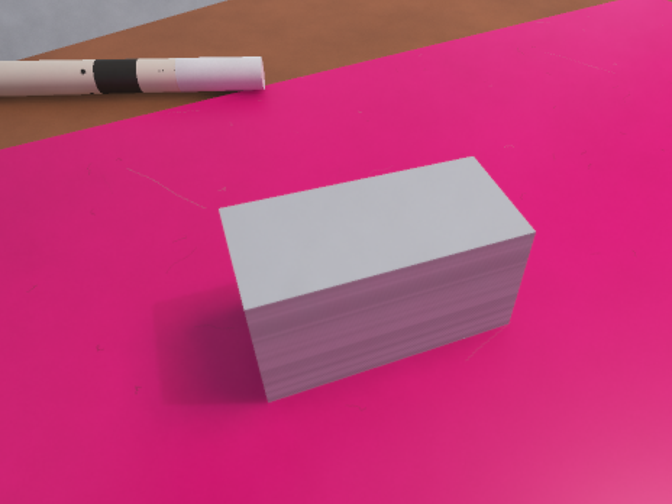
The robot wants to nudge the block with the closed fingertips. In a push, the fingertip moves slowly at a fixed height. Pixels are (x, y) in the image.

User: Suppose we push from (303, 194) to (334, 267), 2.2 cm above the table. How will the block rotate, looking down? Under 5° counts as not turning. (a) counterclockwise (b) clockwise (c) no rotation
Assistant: a
